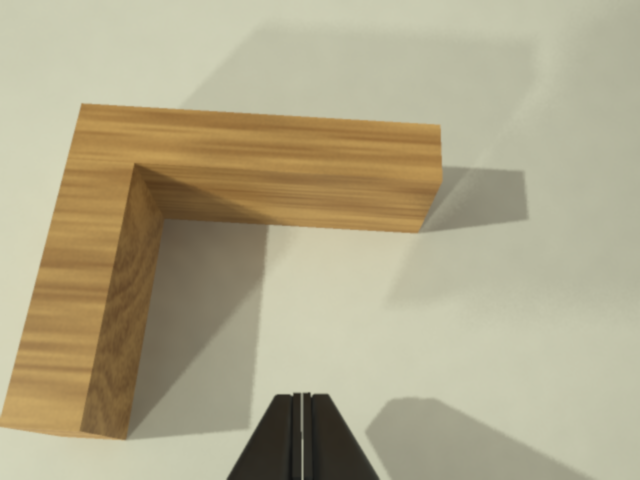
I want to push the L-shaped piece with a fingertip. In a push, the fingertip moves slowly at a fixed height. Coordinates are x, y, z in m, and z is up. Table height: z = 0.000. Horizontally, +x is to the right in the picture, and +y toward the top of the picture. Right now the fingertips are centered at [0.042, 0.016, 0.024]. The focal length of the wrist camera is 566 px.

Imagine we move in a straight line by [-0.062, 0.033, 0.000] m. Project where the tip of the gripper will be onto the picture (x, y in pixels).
[35, 261]

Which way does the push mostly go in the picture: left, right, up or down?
left

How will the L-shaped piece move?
It slides, and turns clockwise by about 30° (seen from above).

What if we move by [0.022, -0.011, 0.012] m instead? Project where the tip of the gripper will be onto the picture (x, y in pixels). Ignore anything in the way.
[417, 464]
